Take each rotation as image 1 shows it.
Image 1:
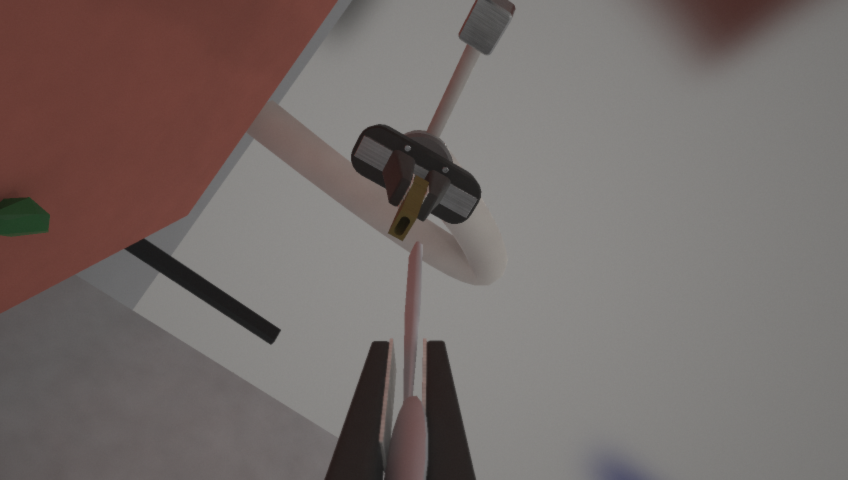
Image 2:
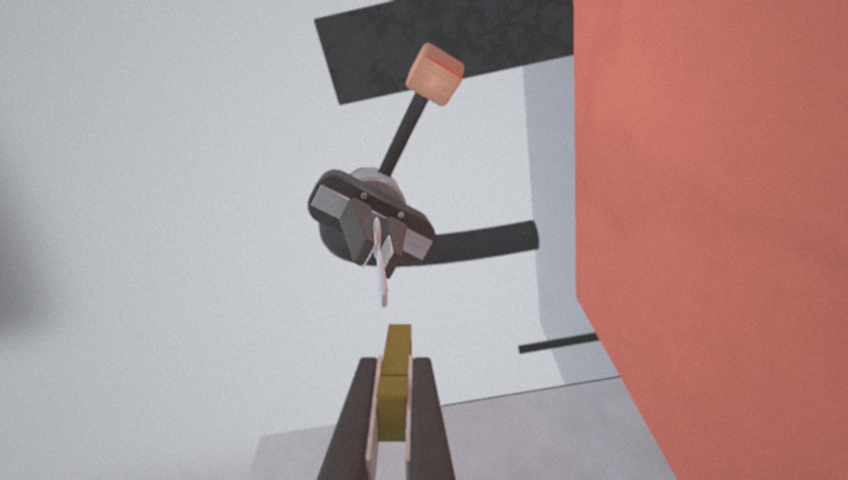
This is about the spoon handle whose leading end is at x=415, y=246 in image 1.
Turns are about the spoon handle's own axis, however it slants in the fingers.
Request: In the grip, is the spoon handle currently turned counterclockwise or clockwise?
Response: clockwise
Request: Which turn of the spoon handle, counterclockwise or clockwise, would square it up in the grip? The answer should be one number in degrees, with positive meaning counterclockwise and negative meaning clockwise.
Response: 26
